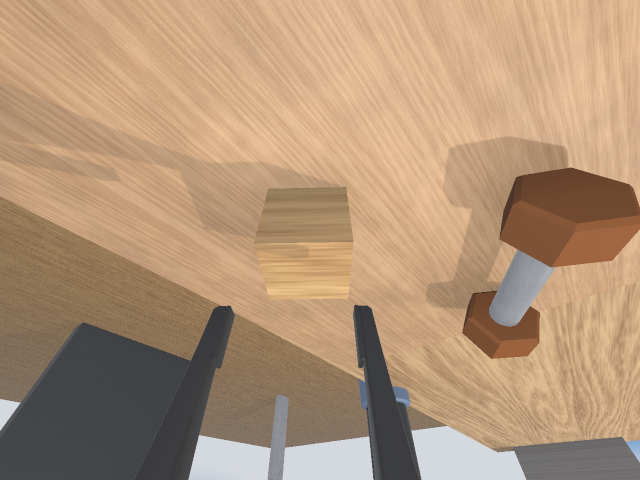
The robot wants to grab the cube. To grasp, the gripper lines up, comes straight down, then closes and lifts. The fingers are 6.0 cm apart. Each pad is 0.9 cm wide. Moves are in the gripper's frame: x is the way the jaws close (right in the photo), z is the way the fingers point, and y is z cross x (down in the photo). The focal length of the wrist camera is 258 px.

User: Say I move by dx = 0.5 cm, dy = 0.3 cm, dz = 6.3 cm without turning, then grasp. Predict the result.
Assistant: It's held firmly, and lifts cleanly.

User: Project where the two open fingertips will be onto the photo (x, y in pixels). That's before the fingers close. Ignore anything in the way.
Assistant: [263, 229] and [351, 229]

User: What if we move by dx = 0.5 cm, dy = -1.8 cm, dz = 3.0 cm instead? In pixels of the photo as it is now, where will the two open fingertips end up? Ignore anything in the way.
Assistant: [246, 242] and [359, 241]

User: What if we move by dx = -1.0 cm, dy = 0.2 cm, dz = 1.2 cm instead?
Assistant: [220, 292] and [331, 291]
